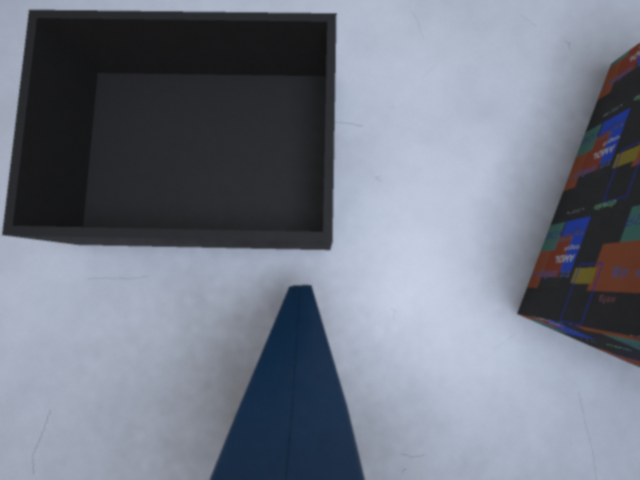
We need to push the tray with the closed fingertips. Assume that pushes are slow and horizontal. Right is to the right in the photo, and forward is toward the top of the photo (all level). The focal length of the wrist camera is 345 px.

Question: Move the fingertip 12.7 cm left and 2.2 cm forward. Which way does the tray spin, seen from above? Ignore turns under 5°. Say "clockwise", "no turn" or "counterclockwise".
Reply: no turn

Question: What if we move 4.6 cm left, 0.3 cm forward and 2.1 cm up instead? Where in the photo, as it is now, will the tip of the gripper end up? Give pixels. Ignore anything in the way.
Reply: (175, 285)

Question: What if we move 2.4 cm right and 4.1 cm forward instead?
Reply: (355, 197)

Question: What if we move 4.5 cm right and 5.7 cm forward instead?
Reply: (400, 162)

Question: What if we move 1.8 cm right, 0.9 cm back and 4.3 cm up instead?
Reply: (351, 327)

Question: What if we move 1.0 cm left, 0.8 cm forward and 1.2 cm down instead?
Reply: (282, 272)

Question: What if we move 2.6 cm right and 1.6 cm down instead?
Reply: (358, 289)
